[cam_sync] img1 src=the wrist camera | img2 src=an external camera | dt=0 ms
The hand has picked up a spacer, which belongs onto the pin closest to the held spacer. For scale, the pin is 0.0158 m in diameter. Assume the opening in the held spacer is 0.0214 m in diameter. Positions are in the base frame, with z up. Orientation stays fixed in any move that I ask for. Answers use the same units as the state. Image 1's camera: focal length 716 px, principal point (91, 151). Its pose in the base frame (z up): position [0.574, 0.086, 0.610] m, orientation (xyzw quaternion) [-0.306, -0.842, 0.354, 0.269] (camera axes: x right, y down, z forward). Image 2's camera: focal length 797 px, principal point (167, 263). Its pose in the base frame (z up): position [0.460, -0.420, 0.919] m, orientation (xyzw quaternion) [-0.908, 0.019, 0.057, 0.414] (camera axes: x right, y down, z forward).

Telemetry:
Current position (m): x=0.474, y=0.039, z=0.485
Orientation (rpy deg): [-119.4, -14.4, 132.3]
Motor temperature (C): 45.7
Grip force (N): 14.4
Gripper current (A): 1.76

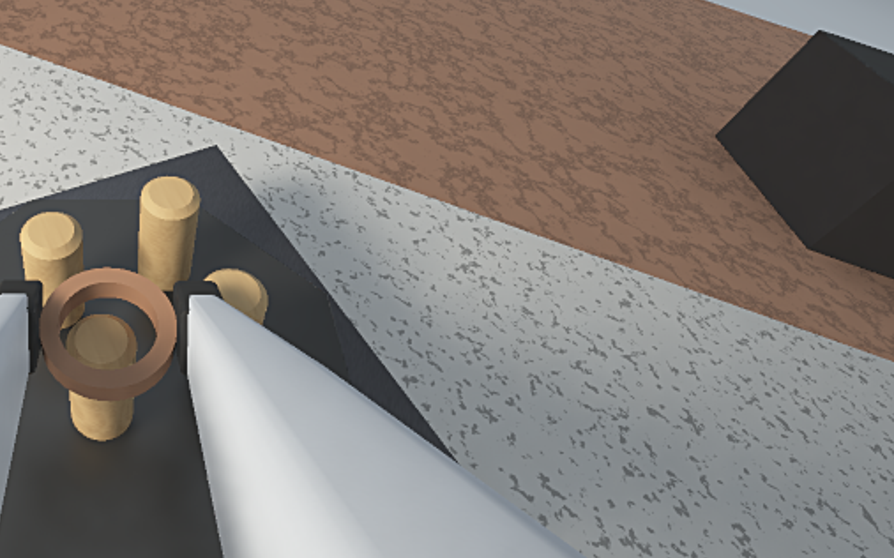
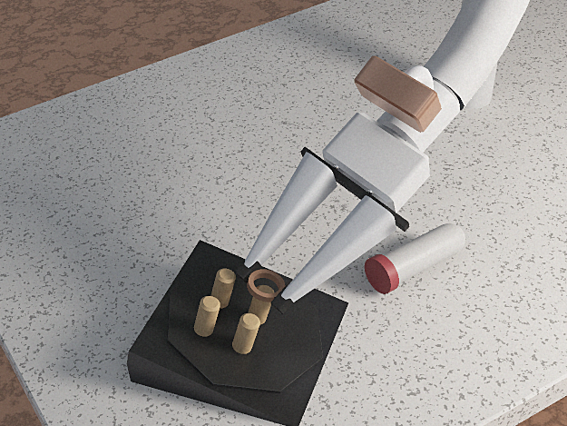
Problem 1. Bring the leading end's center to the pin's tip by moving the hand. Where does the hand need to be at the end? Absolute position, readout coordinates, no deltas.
x=0.474, y=0.038, z=0.483
